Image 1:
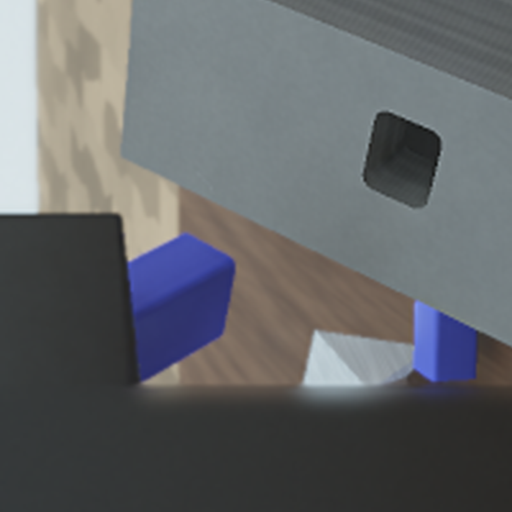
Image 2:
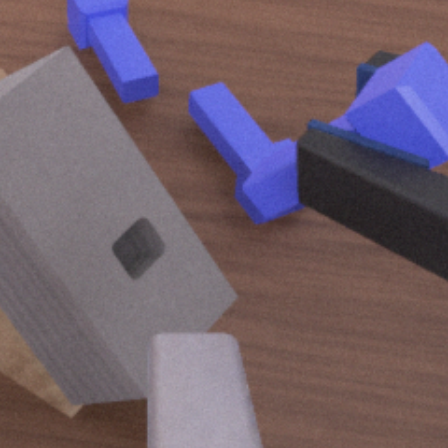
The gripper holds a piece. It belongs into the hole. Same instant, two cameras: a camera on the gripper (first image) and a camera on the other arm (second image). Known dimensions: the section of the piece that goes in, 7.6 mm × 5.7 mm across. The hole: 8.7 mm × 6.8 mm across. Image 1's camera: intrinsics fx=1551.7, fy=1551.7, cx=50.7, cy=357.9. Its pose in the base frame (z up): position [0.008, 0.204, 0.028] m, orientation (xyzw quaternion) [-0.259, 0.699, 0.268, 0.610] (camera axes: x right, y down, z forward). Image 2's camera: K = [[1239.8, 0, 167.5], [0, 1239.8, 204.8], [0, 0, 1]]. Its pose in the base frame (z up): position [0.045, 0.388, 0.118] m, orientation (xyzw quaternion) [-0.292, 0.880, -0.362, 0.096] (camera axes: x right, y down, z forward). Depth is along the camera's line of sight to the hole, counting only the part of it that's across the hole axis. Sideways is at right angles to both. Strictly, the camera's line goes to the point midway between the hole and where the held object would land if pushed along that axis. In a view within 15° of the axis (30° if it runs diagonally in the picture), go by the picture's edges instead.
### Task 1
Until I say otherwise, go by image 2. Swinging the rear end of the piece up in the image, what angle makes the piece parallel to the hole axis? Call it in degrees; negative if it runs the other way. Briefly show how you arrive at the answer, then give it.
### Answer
Tip at (266, 187)
30 mm back along its center line: (441, 98)
If it were straight, that would be at (441, 138)
The difference has a component of 39.5 px up in the image
At about 8.72 px/mm, that's 39.5 / 8.72 = 4.5 mm
Its rear end leans asin(4.5 / 30) = 9° that way, so its tip points down in the image
Answer: -9
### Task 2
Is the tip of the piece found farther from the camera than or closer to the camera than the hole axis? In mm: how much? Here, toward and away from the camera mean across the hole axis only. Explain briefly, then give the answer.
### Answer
Image 2: tip at (266, 187), hole at (139, 248)
Image 1: tip at (201, 285), hole at (401, 160)
Let g be the gap along the axis, d the offset away from image 2's camera, and s the offset downward in image 2
s ≈ -3.5 mm
In image 2 it looks 18.3 mm out along the axis: 0.6 g + 0.8 d + 0.01 s = 18.3
In image 1 it looks 17.7 mm out along the axis: 0.64 g - 0.76 d - 0.05 s = 17.7
Solving: g = 28.9 mm, d = 1.3 mm
Answer: 1.3 mm farther
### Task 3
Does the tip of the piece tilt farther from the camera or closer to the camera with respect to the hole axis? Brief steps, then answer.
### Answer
Tip at (266, 187)
30 mm back along its center line: (441, 98)
If it were straight, that would be at (441, 138)
The difference has a component of 13.6 px farther from the camera
At about 5.53 px/mm, that's 13.6 / 5.53 = 2.5 mm
Its rear end leans asin(2.5 / 30) = 5° that way, so its tip points closer to the camera
Answer: closer
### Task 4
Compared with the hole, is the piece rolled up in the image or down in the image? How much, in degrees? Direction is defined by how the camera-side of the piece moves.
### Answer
3° down
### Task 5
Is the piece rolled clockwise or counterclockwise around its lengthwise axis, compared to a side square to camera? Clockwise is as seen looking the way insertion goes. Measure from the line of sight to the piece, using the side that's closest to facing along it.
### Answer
counterclockwise
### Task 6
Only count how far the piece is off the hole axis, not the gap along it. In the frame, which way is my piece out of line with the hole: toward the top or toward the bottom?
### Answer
top
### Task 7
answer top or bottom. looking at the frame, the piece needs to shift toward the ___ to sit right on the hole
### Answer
bottom
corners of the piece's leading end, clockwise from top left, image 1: (180, 229), (237, 260), (222, 340), (167, 309)
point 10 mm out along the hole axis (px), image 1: (345, 213)
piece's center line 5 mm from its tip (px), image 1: (161, 307)
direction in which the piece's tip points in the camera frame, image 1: [0.68, -0.37, 0.63]
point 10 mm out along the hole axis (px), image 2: (179, 237)
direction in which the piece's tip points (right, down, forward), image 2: [-0.62, 0.34, 0.71]
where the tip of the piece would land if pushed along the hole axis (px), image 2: (139, 223)
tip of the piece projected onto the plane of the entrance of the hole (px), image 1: (380, 125)
